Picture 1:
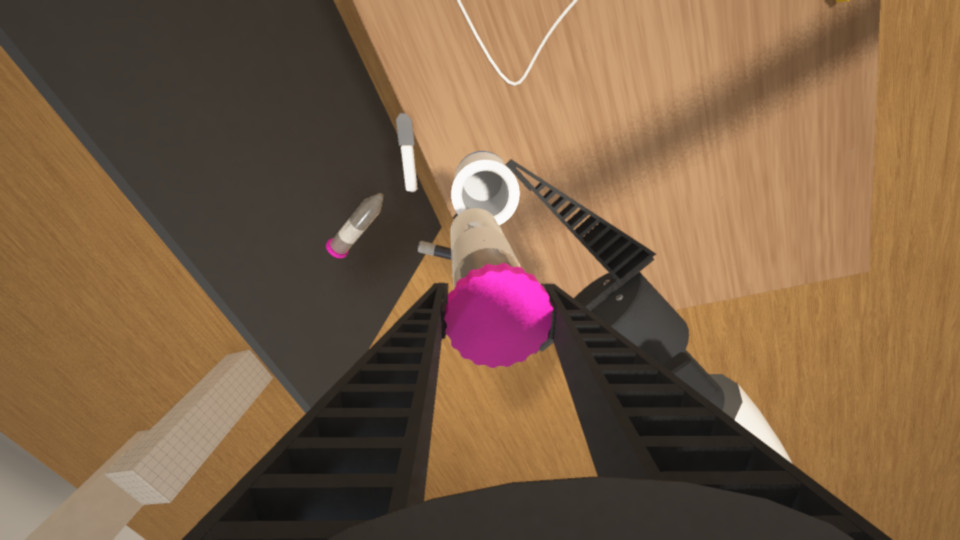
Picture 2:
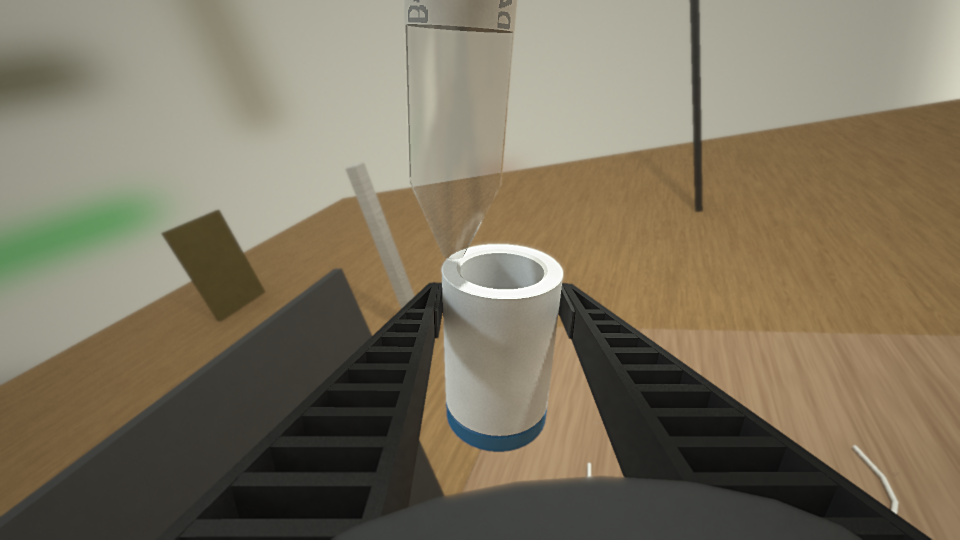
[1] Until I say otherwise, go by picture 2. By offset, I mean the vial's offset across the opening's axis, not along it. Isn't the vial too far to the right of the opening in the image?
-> No
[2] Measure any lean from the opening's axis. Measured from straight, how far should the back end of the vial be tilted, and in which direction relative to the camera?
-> 2.3°, away from the camera
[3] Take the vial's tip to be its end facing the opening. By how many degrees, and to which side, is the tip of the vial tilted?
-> 2.6° to the left
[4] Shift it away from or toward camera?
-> Away
